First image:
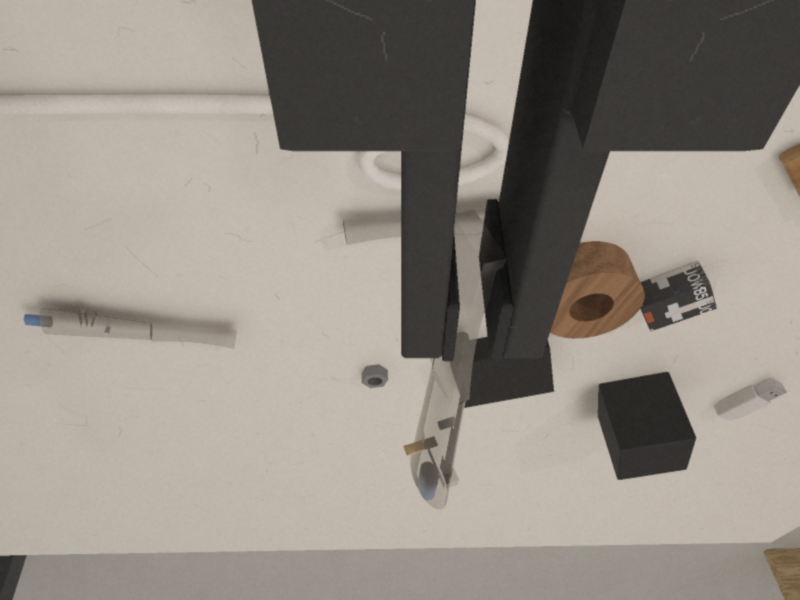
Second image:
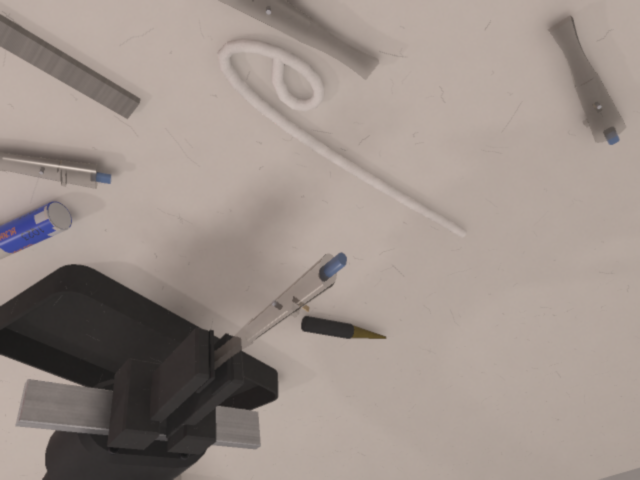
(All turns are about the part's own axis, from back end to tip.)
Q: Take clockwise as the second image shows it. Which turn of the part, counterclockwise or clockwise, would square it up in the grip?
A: Counterclockwise
